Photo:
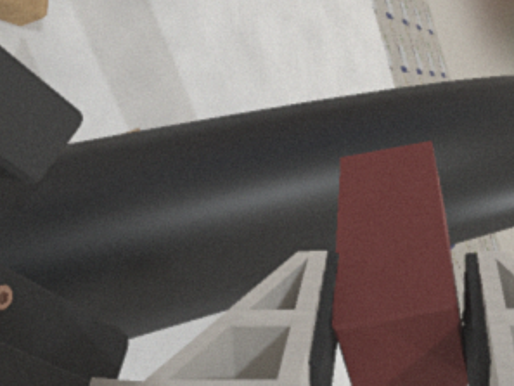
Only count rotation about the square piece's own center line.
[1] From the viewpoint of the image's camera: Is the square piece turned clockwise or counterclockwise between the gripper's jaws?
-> counterclockwise
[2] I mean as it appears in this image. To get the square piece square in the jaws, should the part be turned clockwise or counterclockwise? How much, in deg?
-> clockwise, 10.1°
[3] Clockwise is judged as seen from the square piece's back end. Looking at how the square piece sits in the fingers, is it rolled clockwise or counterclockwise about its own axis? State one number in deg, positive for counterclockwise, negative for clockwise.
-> +10.1
